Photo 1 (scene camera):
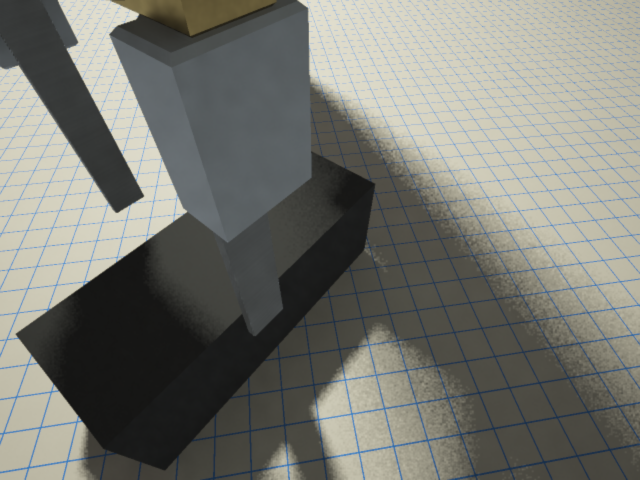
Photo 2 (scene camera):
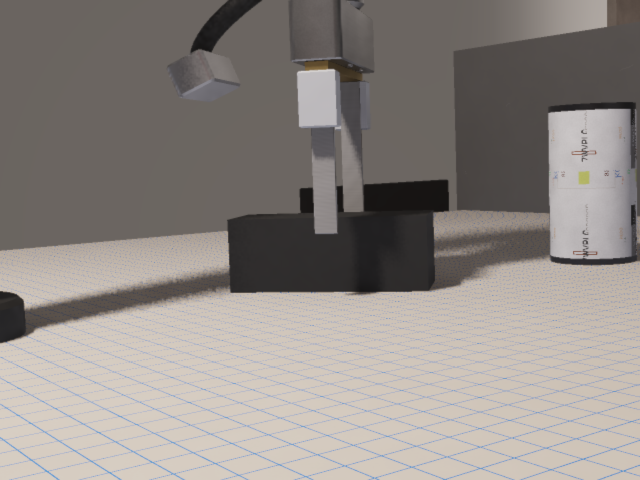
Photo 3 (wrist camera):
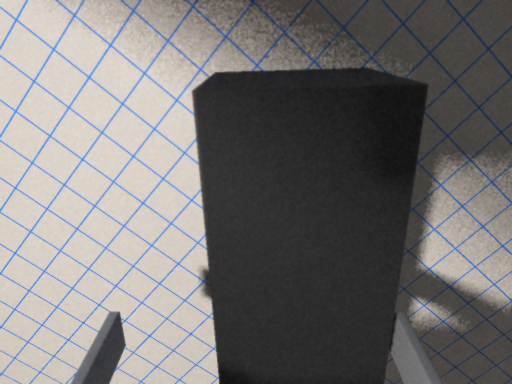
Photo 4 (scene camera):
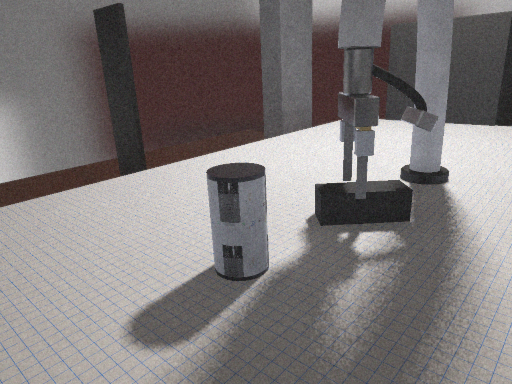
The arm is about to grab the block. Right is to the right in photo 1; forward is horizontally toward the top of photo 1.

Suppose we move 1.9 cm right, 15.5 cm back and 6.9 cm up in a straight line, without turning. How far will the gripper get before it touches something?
All the way
